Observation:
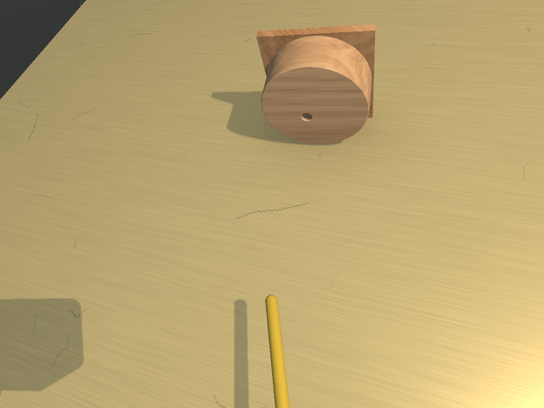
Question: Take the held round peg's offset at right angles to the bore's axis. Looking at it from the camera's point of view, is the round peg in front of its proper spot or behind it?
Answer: front
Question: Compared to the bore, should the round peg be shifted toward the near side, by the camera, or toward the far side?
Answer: Toward the far side, 2 mm.
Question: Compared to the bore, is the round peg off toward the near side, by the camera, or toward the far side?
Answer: Toward the near side, 2 mm.
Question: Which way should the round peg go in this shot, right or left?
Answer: It should go right.
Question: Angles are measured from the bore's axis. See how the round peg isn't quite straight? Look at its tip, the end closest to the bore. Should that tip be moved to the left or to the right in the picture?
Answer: Right
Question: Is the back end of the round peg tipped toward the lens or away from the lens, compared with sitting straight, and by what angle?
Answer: Toward the lens, 9°
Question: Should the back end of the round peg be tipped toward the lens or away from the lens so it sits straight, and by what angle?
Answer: Away from the lens, 9°
